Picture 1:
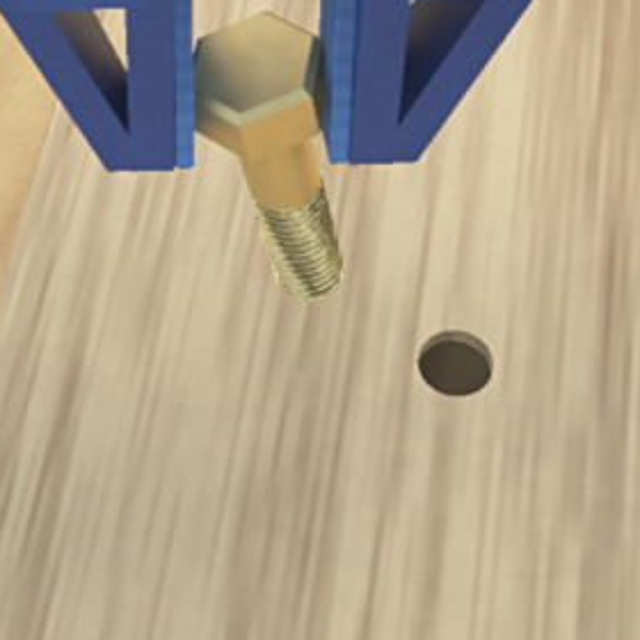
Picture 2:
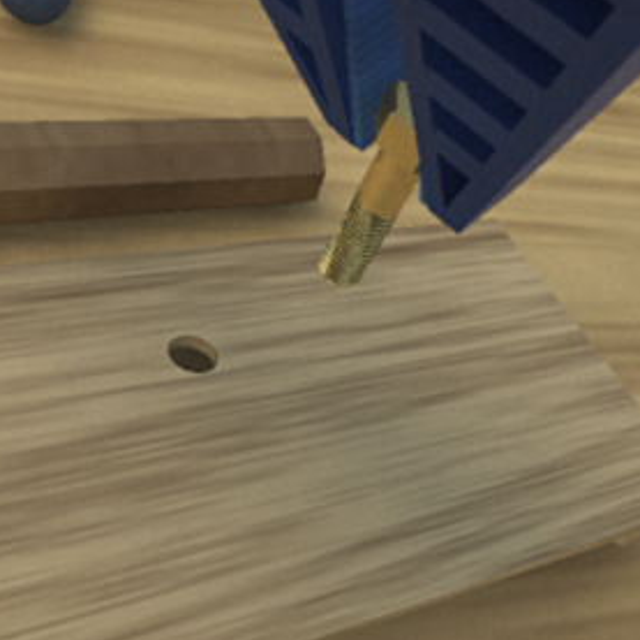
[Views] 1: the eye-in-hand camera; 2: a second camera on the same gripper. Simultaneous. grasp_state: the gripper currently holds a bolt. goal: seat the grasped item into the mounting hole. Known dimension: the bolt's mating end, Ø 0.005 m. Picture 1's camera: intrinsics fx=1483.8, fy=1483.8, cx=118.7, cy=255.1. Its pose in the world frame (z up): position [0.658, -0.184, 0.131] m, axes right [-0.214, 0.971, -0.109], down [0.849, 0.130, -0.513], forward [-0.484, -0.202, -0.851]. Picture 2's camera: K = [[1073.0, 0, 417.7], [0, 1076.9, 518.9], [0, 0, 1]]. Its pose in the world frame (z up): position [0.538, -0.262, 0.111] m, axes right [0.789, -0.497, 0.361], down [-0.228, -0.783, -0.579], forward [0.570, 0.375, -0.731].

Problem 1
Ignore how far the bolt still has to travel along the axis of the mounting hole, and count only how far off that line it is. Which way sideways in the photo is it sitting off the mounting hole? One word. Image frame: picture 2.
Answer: right

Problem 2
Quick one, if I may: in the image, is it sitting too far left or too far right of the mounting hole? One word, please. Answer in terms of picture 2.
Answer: right

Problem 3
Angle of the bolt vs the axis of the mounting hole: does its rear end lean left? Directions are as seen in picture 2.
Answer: No

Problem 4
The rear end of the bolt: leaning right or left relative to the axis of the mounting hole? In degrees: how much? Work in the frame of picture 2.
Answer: 5 degrees right

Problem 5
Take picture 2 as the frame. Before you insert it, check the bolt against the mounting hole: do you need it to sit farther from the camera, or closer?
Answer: Farther

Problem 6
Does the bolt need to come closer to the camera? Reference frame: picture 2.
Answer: No.

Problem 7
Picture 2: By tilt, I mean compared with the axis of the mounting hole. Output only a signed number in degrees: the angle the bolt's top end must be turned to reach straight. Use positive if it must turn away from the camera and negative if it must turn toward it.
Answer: 7

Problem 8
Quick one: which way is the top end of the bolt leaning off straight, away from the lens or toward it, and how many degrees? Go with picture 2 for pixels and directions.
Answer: Toward the lens, 7°
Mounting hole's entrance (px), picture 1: (455, 363)
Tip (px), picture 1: (310, 273)
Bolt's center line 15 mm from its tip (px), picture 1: (275, 149)
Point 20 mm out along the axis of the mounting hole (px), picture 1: (477, 242)
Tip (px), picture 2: (338, 271)
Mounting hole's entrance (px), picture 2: (193, 354)
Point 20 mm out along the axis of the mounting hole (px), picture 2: (230, 231)
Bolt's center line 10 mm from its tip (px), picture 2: (374, 209)
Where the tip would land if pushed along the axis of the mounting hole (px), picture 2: (280, 413)
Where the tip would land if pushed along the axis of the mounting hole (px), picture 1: (310, 413)
